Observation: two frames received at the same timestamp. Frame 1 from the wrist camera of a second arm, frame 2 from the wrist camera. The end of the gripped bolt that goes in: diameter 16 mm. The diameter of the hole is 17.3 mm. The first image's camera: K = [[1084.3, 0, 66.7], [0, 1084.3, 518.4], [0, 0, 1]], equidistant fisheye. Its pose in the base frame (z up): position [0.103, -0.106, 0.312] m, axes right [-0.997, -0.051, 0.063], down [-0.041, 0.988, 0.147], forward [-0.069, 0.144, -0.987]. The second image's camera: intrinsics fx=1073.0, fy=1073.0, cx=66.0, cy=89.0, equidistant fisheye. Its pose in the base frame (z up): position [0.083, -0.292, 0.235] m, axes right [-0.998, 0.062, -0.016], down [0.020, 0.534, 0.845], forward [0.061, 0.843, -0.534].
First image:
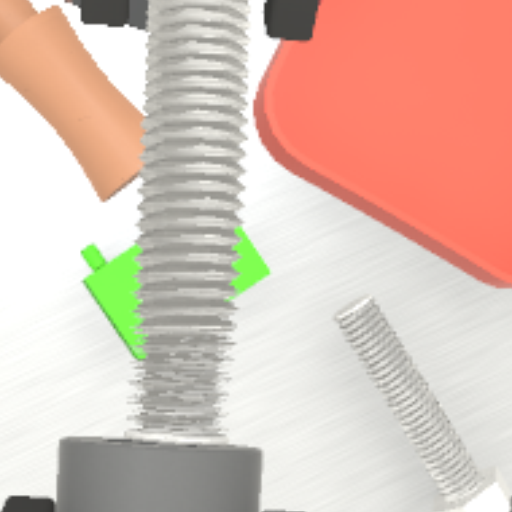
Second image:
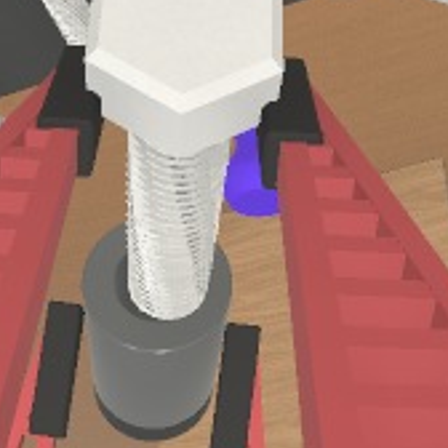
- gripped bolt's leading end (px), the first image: (176, 441)
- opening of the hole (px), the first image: (161, 443)
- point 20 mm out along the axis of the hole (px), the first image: (168, 306)
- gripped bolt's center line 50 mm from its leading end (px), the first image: (195, 105)
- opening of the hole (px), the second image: (157, 281)
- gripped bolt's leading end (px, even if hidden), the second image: (168, 284)
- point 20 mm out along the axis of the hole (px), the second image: (158, 236)
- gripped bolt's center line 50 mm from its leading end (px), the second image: (177, 157)
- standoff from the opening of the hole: 0.3 mm
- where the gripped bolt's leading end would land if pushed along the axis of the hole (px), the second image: (168, 285)
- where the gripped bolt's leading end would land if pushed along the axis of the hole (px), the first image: (176, 444)
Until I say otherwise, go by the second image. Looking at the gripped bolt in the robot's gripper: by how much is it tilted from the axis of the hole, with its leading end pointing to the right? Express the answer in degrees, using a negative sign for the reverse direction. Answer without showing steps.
-1
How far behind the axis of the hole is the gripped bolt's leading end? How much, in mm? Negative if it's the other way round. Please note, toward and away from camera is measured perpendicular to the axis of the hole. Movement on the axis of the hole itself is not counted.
-0.7
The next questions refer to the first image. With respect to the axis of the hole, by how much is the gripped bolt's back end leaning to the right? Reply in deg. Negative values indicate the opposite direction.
1
